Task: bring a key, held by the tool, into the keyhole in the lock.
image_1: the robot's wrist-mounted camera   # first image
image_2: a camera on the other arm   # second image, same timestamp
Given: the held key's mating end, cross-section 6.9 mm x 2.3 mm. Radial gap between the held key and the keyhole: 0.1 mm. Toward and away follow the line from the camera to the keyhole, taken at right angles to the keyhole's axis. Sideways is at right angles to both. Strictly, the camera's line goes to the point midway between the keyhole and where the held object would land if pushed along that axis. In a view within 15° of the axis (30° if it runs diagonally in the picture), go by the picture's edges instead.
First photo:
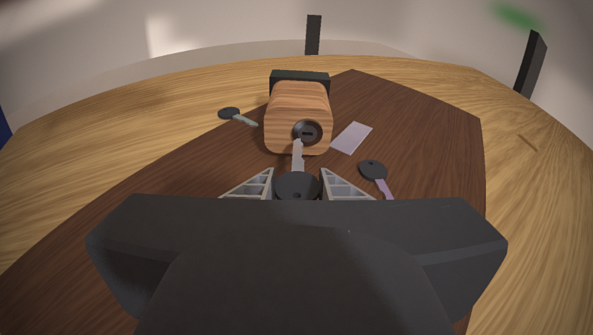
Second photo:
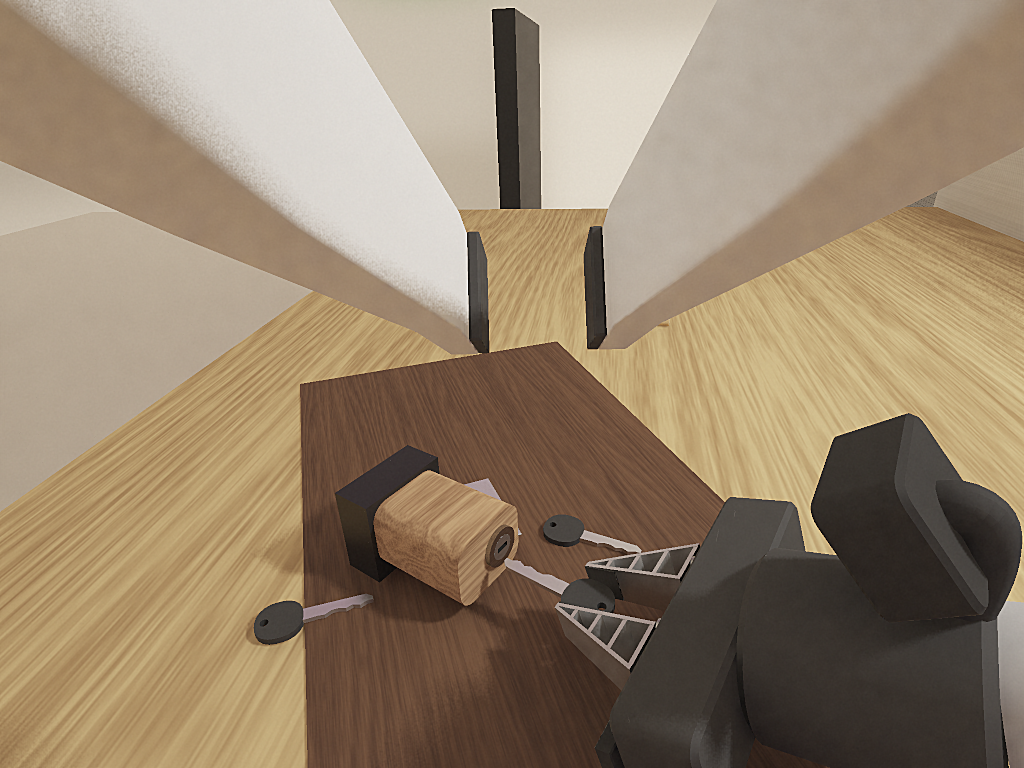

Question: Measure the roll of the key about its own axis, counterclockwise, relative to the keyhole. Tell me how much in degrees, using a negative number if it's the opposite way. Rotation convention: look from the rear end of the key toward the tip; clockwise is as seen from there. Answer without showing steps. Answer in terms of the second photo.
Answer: 3
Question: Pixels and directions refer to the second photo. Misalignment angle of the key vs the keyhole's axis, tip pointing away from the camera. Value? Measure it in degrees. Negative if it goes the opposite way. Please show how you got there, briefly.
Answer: If it were straight, the key would be seen about 64° from end-on
It's seen about 63° from end-on
Its rear end leans 64 - 63 = 1° closer to the camera, so its tip points farther from the camera
So: 1
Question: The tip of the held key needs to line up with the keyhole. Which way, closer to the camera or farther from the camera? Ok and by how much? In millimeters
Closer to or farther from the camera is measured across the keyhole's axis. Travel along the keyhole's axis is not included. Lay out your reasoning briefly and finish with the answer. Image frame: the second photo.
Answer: The second photo: tip at (505, 560), keyhole at (502, 547)
The first photo: tip at (299, 139), keyhole at (307, 133)
Let g be the gap along the axis, d the offset away from the second photo's camera, and s the offset downward in the second photo
s ≈ 5.0 mm
In the second photo it looks 4.1 mm out along the axis: 0.89 g + 0.46 d = 4.1
In the first photo it looks -5.5 mm across the axis (right is positive): 0.55 d - 0.83 s = -5.5
Solving: g = 5.9 mm, d = -2.5 mm
So: Farther, 2.5 mm
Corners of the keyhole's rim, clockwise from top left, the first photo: (302, 131), (313, 132), (312, 135), (301, 135)
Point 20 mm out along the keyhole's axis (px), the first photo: (308, 151)
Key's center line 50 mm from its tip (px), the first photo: (296, 197)
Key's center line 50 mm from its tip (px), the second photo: (601, 608)
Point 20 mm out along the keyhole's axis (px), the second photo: (537, 563)
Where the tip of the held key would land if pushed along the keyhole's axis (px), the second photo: (495, 556)
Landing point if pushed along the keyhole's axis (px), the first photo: (299, 135)
